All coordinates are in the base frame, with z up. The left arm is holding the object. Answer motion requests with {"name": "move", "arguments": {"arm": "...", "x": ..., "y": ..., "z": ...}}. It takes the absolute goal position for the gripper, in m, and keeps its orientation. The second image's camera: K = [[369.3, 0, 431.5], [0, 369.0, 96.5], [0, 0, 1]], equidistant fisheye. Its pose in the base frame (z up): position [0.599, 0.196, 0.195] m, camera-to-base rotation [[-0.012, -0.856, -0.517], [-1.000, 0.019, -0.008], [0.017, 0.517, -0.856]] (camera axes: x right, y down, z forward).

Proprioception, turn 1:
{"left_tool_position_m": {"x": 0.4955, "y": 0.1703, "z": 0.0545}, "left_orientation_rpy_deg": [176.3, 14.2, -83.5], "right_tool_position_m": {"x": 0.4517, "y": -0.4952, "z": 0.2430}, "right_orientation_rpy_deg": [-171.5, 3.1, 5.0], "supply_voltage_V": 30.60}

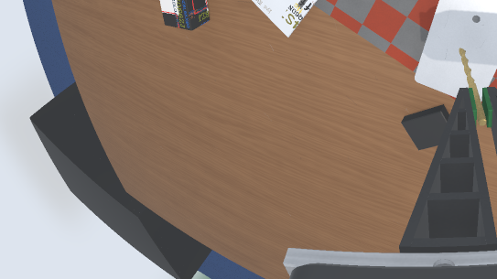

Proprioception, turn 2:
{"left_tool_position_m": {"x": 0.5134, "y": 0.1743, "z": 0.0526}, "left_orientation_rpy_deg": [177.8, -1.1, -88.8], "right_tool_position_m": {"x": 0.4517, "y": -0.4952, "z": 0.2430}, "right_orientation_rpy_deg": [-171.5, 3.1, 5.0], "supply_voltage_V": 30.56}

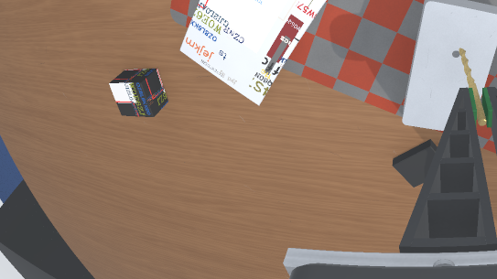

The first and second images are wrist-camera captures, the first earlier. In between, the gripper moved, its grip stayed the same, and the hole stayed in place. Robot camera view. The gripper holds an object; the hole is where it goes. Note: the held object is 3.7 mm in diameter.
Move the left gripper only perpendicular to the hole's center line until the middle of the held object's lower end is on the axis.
{"name": "move", "arguments": {"arm": "left", "x": 0.5088, "y": 0.1771, "z": 0.0526}}
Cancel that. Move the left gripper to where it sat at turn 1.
{"name": "move", "arguments": {"arm": "left", "x": 0.4955, "y": 0.1703, "z": 0.0545}}
